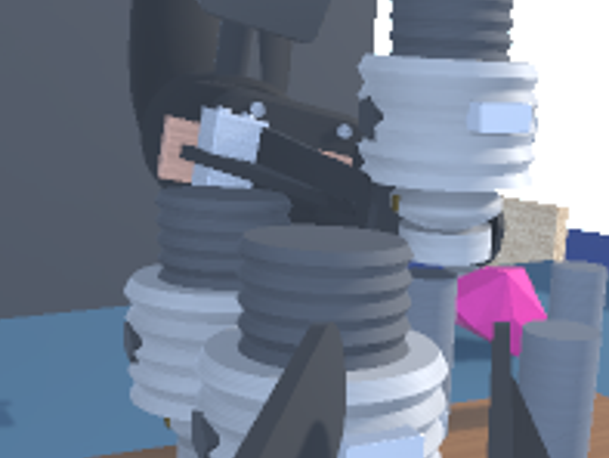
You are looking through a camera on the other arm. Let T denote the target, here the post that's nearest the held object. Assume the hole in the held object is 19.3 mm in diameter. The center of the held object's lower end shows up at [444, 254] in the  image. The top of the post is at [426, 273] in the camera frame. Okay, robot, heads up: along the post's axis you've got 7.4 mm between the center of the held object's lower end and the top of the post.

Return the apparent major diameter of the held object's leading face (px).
92 px

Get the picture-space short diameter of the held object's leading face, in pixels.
21 px

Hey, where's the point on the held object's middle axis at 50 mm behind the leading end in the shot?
[450, 70]

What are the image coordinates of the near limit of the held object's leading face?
[444, 265]

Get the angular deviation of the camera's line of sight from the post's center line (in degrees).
79°

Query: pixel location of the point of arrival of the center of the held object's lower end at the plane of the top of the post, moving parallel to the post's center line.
[443, 279]

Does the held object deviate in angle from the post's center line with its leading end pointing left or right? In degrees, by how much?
Right, 2°

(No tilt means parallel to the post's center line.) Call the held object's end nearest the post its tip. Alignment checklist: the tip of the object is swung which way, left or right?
right

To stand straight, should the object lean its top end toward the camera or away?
away

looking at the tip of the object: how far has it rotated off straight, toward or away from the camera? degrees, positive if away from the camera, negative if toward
+3°

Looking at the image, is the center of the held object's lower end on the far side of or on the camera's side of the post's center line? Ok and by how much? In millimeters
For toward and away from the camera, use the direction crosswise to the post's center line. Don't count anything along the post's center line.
Can't tell exactly from this view: somewhere between 18.0 mm to the camera's side and 2.0 mm to the far side. A closer look or another angle would help.
